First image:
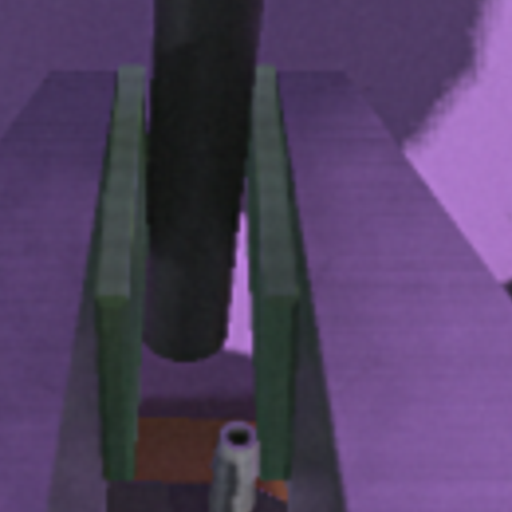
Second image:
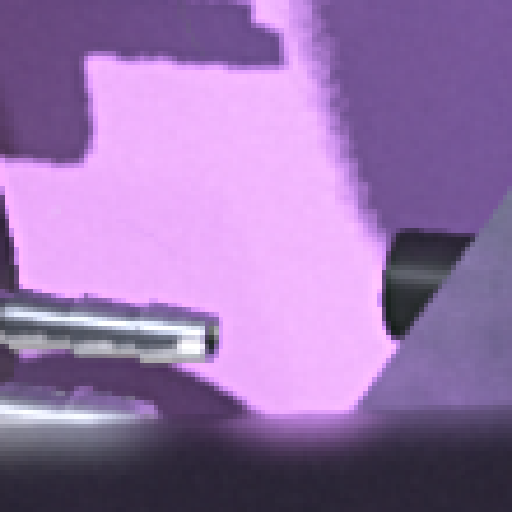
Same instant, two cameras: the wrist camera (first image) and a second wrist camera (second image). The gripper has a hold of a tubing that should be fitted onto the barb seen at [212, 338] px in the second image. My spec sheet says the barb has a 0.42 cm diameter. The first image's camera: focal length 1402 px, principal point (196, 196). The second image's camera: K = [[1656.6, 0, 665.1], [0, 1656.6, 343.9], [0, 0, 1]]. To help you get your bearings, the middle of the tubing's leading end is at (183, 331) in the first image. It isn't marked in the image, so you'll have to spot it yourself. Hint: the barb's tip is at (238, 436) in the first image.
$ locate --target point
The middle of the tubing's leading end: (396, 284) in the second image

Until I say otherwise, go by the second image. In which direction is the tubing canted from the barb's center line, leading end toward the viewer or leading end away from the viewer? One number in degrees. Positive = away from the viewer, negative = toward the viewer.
0
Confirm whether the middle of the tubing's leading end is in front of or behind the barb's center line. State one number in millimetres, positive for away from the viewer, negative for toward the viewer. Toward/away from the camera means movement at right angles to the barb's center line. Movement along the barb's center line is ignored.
-3.2
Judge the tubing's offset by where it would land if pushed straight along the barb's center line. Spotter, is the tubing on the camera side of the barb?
Yes
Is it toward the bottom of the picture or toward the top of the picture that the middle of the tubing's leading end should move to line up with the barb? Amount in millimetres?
Down, 4.5 mm
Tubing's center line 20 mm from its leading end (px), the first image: (198, 136)
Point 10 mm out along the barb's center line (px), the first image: (248, 357)
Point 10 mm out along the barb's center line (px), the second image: (359, 352)
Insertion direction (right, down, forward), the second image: [-0.99, -0.10, 0.12]
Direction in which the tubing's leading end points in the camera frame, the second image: [-0.99, -0.10, 0.12]
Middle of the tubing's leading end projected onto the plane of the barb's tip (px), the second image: (199, 266)
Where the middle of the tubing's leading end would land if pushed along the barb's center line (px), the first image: (175, 435)
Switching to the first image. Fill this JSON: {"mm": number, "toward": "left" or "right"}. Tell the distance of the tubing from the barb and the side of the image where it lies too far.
{"mm": 5.5, "toward": "left"}
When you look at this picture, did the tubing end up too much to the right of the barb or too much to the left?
left
